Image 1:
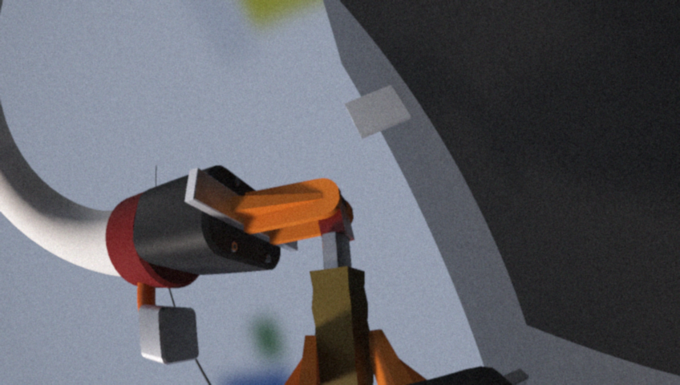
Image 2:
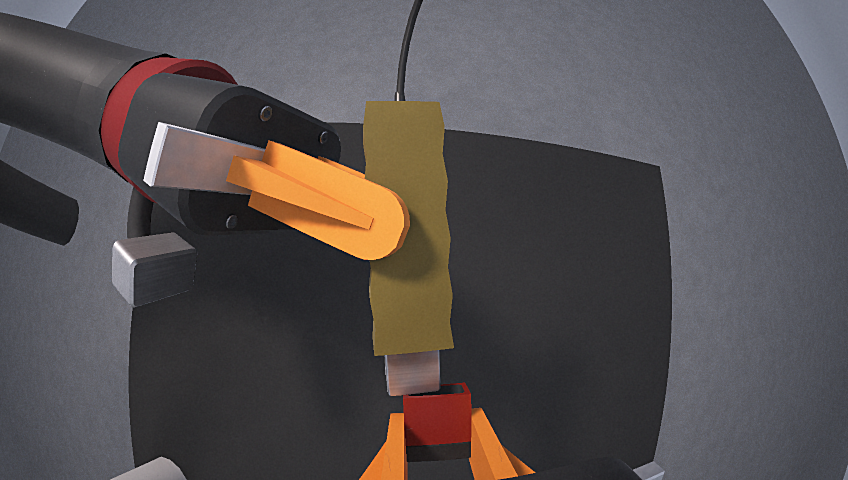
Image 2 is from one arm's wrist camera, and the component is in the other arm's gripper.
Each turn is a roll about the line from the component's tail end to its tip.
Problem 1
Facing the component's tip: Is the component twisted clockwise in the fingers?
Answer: Yes
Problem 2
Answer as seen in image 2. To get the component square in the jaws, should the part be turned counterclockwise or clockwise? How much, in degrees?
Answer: Clockwise, 26 degrees
